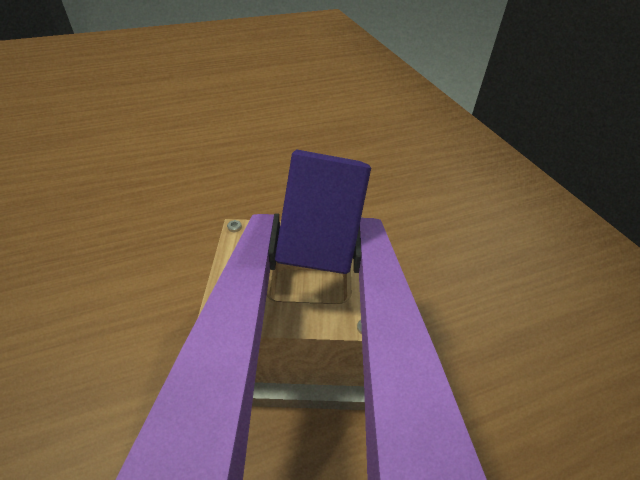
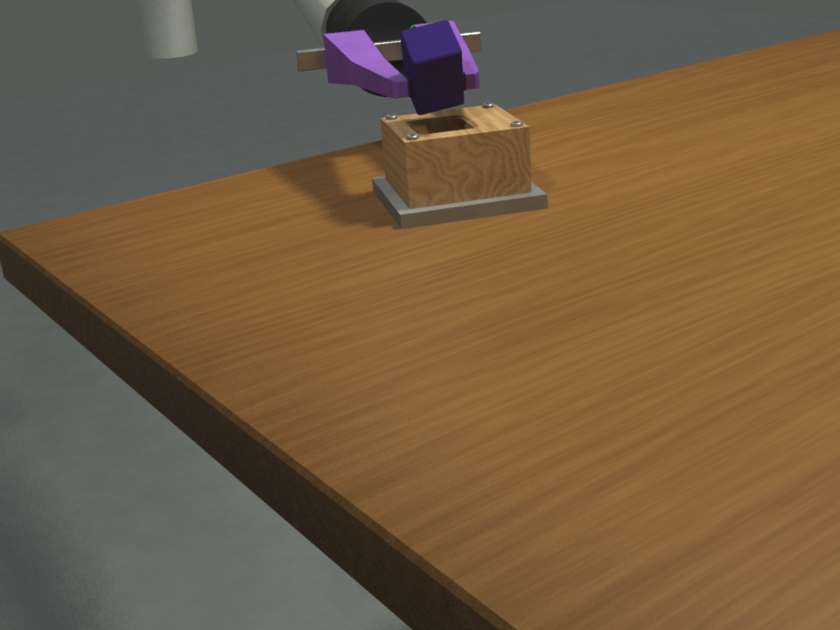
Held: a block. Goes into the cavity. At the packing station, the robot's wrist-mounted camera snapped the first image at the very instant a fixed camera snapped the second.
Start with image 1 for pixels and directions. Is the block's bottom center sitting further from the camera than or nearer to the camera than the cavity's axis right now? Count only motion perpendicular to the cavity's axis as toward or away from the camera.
nearer
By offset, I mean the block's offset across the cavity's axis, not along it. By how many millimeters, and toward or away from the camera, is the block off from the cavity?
7.8 mm toward the camera.
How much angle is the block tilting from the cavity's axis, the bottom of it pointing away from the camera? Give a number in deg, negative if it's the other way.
-32
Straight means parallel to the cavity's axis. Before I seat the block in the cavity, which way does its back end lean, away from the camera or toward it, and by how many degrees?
Away from the camera, by 32 degrees.
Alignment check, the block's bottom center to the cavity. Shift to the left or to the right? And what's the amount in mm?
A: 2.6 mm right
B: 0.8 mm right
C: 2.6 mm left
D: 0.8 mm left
D
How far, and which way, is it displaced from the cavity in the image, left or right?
0.8 mm right
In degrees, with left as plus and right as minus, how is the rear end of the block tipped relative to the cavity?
-9°
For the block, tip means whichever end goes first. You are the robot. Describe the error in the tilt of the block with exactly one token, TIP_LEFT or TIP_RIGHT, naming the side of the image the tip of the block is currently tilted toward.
TIP_LEFT
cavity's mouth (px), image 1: x=309, y=269
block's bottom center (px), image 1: x=311, y=258
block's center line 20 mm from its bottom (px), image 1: x=321, y=207
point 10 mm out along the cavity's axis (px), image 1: x=309, y=253
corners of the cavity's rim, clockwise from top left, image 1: x=276, y=241, x=346, y=243, x=347, y=301, x=268, y=298
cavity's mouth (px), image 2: x=441, y=124
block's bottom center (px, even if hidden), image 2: x=434, y=94
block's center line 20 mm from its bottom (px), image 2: x=432, y=67
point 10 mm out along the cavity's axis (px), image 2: x=440, y=106
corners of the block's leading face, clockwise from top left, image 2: x=406, y=84, x=449, y=73, x=463, y=104, x=419, y=115
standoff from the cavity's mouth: 15.3 mm
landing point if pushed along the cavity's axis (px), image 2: x=436, y=121
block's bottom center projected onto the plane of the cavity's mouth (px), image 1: x=311, y=283
